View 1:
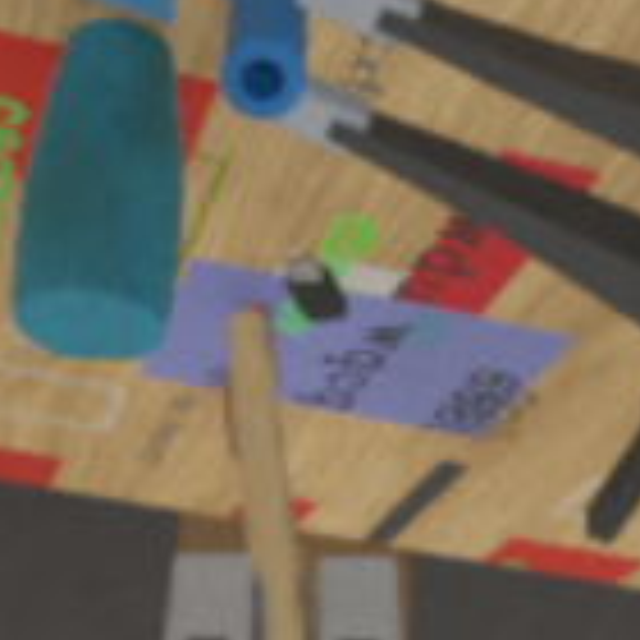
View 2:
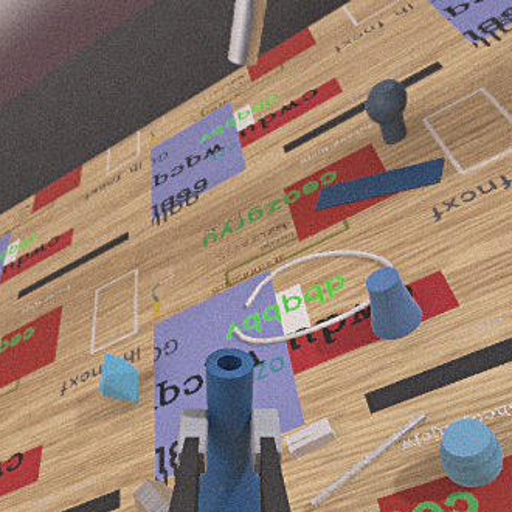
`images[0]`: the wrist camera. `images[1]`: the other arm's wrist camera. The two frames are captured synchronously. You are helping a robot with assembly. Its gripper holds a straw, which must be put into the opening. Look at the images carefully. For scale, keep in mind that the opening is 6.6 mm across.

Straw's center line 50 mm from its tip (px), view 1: [275, 574]
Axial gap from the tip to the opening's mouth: 67.1 mm
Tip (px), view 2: [242, 60]
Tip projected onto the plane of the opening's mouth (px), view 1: [270, 67]

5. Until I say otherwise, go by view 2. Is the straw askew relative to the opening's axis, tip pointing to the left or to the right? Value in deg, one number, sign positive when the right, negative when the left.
-9
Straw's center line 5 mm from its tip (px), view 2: [247, 26]
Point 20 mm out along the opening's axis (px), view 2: [229, 295]
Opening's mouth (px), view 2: [229, 362]

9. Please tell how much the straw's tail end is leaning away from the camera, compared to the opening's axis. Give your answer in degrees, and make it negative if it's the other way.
-3

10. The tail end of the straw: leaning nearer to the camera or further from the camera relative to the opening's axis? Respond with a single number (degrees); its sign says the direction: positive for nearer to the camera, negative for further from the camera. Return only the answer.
3
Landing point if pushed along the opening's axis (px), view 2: [238, 363]
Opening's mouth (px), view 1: [262, 80]
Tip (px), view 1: [247, 330]
